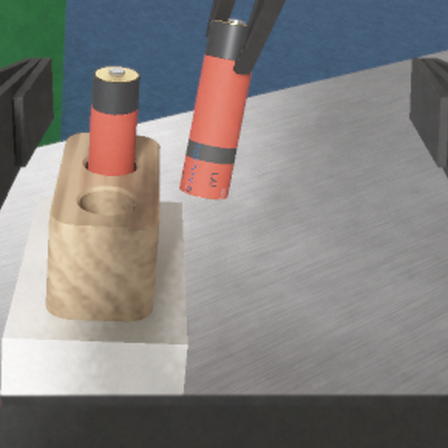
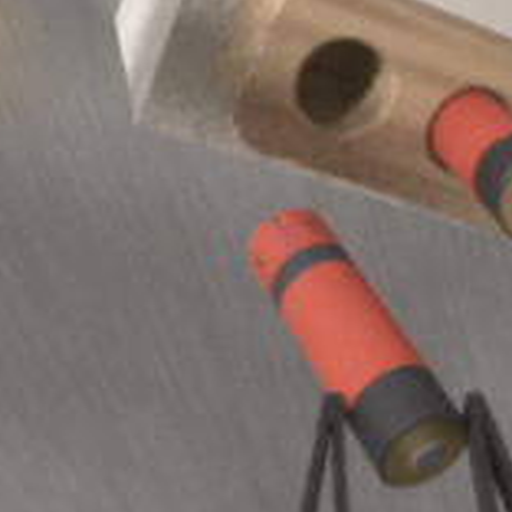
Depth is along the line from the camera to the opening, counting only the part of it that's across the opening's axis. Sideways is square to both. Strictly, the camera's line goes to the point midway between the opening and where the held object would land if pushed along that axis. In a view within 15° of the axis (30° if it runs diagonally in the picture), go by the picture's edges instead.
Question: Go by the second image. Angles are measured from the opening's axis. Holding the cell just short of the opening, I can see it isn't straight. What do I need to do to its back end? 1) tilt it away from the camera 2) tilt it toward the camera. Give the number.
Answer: 2
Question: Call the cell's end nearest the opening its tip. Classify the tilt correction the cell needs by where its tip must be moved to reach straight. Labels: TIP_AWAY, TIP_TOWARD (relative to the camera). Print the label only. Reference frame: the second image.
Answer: TIP_AWAY
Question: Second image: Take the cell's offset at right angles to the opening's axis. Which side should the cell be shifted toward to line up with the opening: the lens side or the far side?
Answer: the lens side
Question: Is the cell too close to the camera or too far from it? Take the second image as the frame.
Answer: Too far
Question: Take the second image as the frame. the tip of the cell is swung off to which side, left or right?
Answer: left
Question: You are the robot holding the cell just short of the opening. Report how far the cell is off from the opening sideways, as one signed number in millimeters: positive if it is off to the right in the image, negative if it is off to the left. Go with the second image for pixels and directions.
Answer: -21.6 mm
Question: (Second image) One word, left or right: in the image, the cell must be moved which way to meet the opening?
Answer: right
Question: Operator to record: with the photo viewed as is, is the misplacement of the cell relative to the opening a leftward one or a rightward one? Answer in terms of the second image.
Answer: Leftward
